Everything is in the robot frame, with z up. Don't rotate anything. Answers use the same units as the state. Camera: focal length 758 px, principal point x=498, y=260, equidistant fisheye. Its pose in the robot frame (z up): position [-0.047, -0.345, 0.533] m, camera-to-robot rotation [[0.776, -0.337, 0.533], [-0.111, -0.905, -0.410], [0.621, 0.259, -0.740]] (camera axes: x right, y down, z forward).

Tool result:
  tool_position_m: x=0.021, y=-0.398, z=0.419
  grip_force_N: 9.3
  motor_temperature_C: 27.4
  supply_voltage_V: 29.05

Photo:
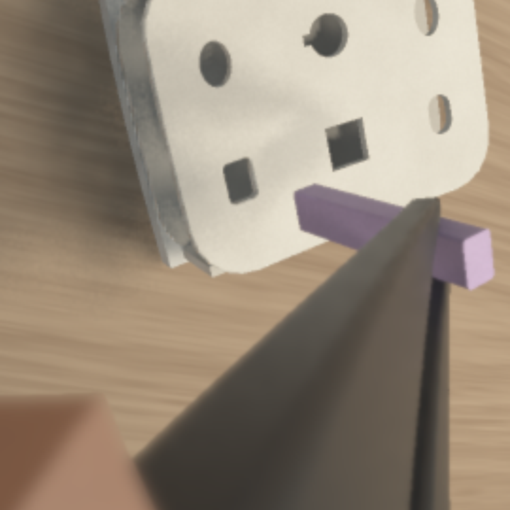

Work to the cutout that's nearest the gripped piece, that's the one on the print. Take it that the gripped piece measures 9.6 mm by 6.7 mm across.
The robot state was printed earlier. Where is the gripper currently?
x=0.021, y=-0.398, z=0.419

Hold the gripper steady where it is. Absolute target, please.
x=0.021, y=-0.398, z=0.419

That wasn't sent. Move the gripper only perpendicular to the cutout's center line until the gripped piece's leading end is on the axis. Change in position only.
x=-0.002, y=0.002, z=0.000
